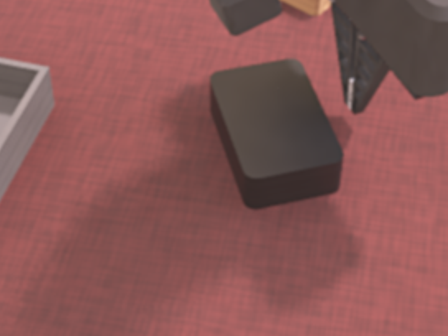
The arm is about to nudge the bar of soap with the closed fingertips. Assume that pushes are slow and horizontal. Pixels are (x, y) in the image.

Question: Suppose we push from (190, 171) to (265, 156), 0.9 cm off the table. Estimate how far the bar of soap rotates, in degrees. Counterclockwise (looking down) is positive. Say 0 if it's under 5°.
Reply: 14
